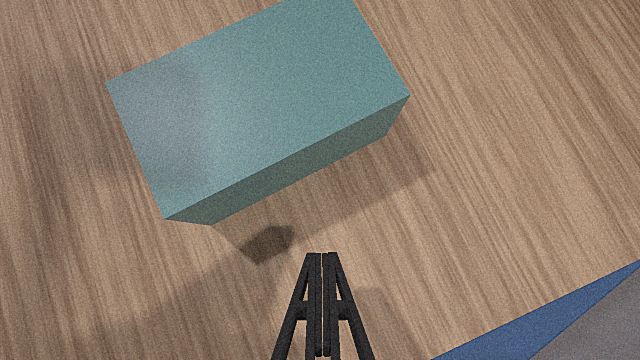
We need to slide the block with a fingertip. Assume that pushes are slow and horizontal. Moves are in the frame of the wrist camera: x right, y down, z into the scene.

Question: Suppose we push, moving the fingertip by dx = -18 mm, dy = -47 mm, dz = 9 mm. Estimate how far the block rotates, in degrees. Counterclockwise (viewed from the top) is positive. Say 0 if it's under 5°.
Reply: 0

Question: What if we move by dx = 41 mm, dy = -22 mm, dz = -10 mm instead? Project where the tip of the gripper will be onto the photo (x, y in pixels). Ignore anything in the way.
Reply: (451, 196)

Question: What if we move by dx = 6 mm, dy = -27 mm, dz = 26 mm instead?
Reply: (336, 179)

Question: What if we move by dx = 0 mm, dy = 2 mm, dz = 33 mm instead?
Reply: (321, 245)

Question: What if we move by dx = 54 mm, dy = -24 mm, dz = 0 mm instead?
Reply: (477, 187)
